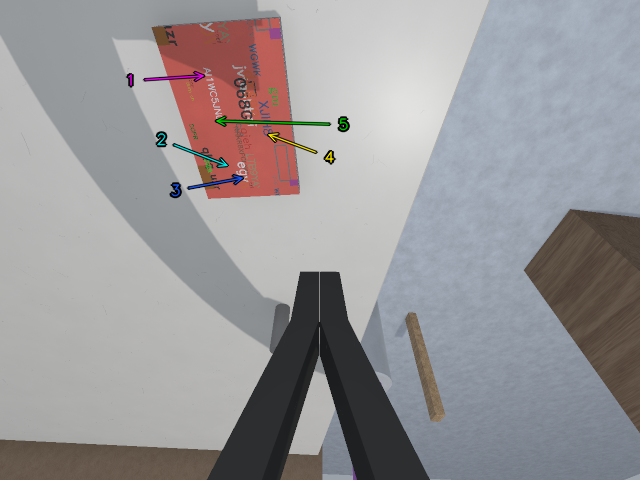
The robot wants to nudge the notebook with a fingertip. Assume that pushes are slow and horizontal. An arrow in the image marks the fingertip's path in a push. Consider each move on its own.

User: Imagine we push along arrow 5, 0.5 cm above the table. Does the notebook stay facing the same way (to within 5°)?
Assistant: Yes.

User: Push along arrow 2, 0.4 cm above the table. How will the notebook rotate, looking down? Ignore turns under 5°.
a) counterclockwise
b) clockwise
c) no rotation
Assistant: a

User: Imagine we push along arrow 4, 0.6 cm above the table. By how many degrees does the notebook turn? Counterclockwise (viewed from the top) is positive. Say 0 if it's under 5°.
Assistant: 0
